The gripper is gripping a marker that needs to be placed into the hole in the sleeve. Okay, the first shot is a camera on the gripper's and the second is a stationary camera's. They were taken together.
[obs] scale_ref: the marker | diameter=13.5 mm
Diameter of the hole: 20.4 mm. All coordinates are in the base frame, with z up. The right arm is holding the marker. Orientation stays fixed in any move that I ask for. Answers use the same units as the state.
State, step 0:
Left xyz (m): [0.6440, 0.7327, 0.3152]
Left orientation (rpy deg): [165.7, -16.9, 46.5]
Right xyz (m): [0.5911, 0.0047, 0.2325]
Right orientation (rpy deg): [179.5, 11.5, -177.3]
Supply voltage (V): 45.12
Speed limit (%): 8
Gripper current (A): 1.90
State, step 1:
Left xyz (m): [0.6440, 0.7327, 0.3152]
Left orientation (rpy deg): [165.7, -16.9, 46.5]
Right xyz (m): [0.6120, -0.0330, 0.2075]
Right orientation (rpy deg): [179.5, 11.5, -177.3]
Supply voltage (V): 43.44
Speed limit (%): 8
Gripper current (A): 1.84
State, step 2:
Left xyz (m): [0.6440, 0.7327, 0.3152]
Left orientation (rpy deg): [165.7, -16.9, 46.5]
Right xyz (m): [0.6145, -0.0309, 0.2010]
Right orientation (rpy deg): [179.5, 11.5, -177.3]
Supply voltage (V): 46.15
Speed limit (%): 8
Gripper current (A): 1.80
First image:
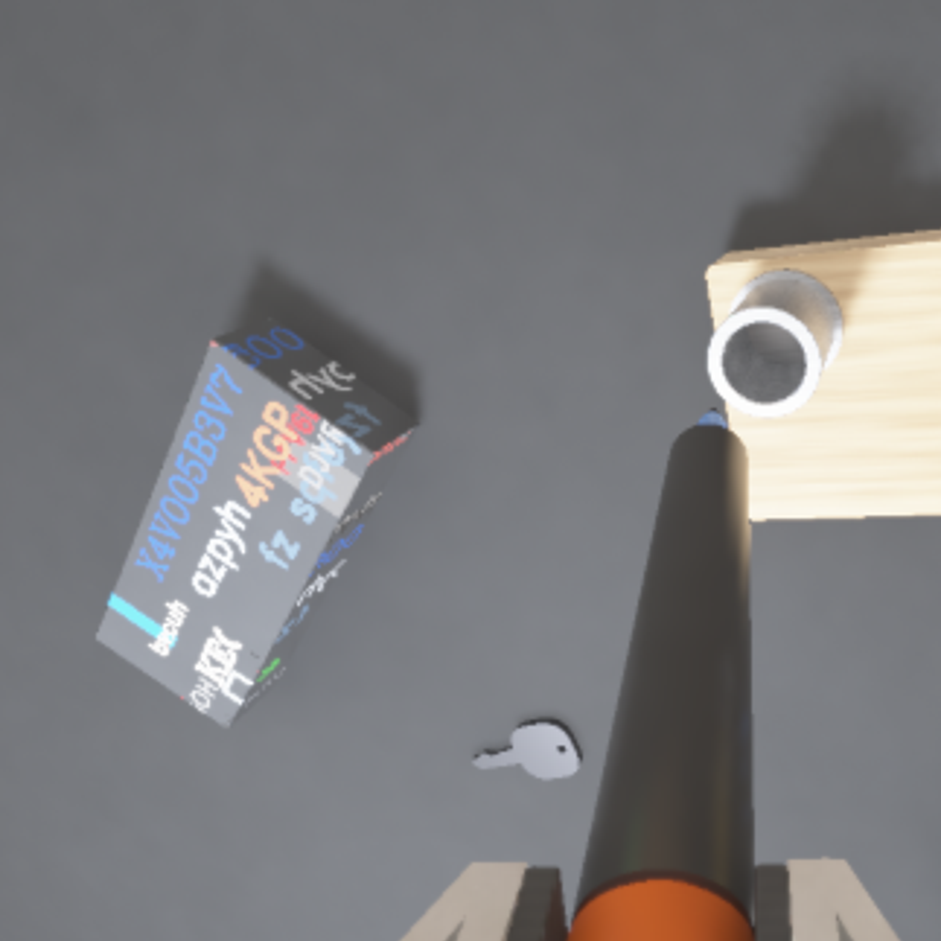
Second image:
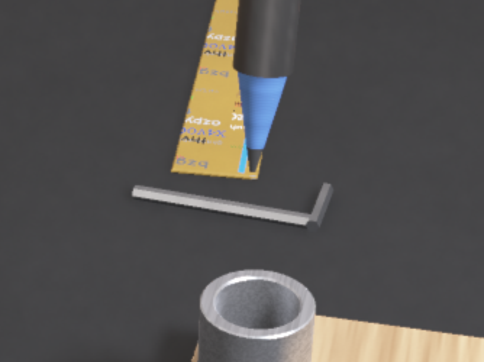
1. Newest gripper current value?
1.80 A
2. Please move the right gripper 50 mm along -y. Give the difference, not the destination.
[0.0000, -0.0500, 0.0000]
